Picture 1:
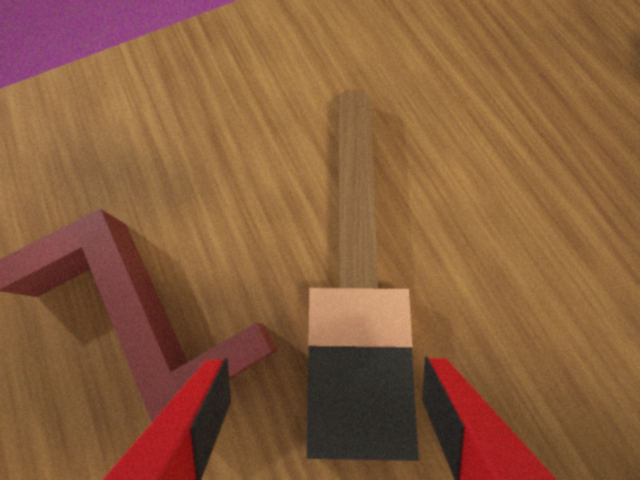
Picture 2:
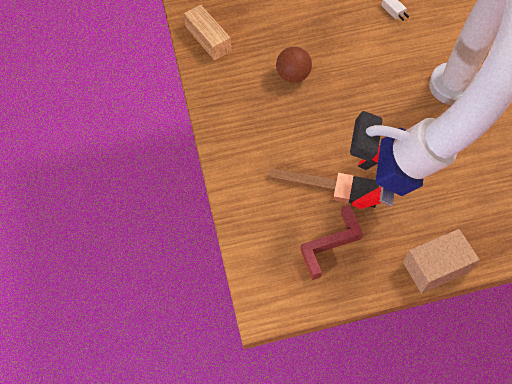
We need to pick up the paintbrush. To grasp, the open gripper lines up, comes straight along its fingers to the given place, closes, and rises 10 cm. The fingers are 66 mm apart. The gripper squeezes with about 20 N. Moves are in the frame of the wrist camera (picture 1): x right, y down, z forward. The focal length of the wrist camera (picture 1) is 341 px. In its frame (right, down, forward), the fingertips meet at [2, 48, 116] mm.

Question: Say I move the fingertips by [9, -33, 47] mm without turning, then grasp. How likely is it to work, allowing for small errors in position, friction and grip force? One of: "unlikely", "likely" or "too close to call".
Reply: too close to call
